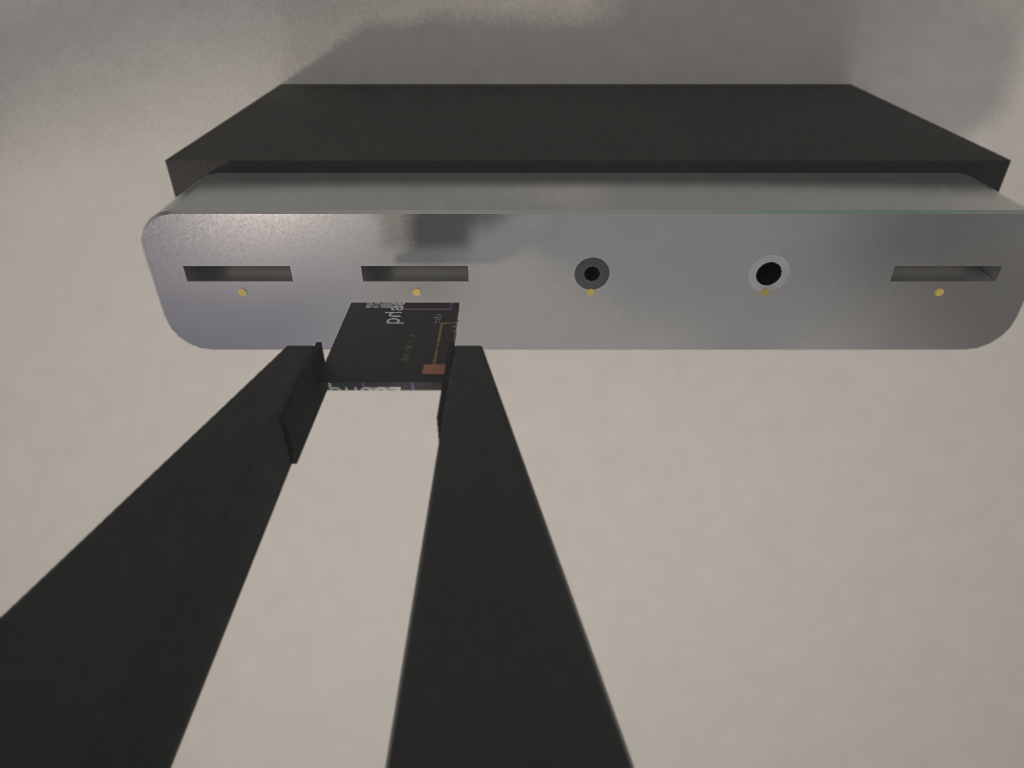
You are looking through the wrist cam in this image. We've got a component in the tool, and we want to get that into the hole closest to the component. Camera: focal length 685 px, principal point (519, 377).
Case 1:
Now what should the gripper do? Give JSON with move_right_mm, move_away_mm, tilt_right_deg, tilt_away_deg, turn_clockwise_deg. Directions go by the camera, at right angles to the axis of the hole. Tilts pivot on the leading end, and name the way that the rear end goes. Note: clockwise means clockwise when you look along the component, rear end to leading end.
{"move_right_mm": -0.1, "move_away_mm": 0.5, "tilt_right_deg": 0, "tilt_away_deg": 0, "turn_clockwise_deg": 0}
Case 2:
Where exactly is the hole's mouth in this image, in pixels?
(415, 273)
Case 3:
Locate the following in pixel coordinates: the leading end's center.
(406, 306)
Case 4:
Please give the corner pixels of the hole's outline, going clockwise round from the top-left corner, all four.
(360, 265), (468, 265), (468, 281), (363, 281)
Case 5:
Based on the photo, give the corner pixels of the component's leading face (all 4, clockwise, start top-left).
(351, 302), (459, 301), (460, 310), (352, 310)
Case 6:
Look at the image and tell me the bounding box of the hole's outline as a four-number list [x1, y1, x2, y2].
[360, 265, 468, 281]
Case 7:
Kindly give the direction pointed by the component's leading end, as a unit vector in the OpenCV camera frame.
[0.00, -0.55, 0.84]
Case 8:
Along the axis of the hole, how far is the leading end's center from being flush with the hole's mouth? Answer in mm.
18.1 mm
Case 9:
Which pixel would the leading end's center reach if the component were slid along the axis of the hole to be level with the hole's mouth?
(416, 272)
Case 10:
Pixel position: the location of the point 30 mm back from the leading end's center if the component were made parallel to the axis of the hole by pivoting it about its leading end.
(383, 380)
